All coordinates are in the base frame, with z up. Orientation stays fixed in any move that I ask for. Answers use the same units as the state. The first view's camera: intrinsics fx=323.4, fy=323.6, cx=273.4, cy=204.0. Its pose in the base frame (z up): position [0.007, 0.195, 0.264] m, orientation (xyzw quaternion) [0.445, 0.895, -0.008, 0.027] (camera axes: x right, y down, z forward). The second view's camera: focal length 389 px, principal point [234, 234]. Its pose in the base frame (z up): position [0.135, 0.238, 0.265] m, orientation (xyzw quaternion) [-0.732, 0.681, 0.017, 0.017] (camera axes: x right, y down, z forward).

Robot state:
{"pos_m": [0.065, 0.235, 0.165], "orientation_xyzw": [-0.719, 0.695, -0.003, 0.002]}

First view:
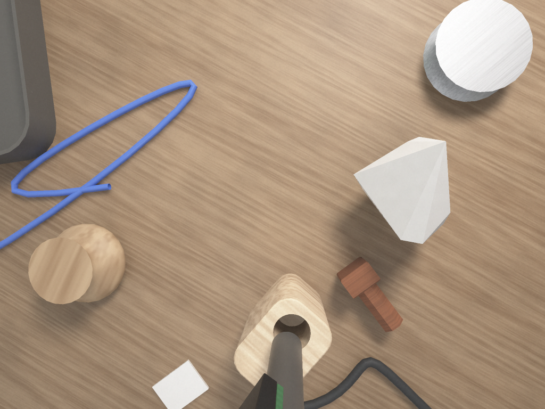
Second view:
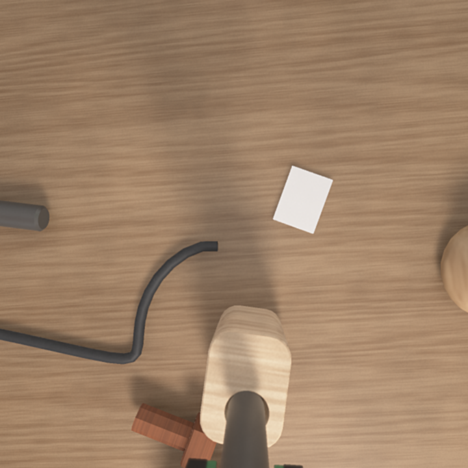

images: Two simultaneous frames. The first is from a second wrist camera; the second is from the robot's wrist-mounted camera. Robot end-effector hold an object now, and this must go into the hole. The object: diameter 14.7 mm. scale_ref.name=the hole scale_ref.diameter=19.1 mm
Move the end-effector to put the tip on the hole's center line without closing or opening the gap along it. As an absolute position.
[0.060, 0.235, 0.165]
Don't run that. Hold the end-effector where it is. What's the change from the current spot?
[0.000, 0.000, 0.000]
